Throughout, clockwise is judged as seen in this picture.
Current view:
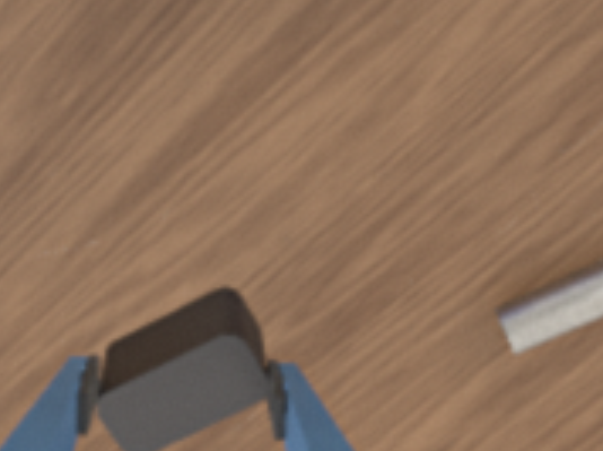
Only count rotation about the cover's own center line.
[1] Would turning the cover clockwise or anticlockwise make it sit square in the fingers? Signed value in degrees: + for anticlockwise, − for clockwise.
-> -31
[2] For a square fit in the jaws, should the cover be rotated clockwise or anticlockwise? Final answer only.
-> clockwise
